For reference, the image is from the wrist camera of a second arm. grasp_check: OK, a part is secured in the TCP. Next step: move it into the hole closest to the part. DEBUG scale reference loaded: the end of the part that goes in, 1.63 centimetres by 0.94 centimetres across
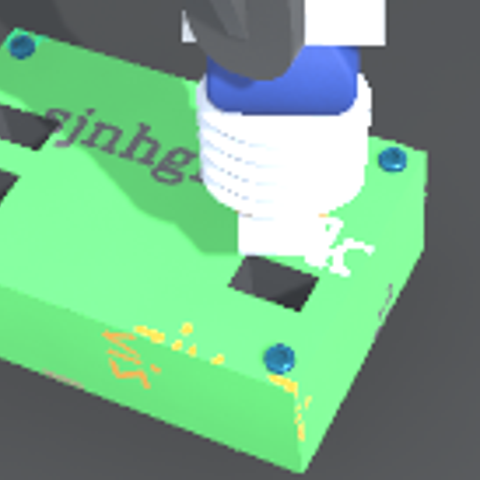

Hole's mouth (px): [273, 282]
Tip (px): [282, 236]
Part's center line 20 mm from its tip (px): [283, 168]
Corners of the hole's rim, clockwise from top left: [247, 252], [320, 277], [300, 312], [226, 287]
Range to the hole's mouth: 26.4 cm
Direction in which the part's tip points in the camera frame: [0.00, 0.47, 0.88]
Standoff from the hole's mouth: 14.5 mm
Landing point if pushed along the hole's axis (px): [287, 282]
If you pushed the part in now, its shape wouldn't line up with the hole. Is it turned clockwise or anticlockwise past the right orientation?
It's turned anticlockwise past it.
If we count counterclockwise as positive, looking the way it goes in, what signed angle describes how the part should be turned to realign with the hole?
-24°
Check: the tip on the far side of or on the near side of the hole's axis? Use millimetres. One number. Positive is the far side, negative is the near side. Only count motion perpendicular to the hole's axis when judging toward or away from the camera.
-0.5
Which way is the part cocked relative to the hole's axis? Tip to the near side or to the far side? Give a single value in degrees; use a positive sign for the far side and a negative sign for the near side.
3
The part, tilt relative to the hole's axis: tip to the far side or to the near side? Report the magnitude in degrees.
3° to the far side
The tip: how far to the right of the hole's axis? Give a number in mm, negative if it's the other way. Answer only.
2.9
